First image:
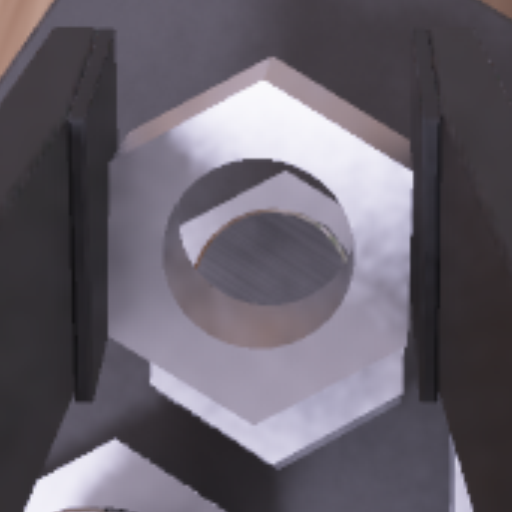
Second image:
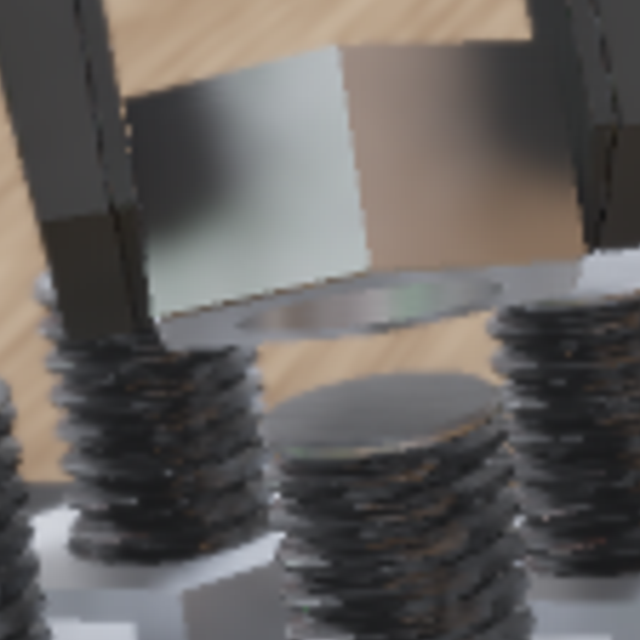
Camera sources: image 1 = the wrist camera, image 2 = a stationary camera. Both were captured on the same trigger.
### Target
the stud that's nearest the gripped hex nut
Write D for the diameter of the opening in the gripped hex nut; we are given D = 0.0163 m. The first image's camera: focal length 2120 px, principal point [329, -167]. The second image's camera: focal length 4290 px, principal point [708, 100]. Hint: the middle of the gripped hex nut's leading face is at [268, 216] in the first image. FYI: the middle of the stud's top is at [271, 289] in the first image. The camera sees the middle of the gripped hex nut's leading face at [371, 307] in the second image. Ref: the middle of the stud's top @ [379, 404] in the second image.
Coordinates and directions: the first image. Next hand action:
Swing the gripped hex nut's tail end 22° toward the top of the picture, pivoting on its lower end. Move the gripped hex nut 5.6 mm toward the bottom of the picture. Then guide it straight on.
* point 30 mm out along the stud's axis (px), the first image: [256, 243]
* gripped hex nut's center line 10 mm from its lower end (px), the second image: [348, 147]
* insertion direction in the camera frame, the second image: [0.12, 0.97, 0.21]
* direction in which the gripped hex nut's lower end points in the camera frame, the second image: [0.15, 0.97, -0.16]
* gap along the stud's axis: 7.8 mm
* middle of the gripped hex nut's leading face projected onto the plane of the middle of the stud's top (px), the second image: [388, 428]
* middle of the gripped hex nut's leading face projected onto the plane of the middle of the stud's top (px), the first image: [271, 229]
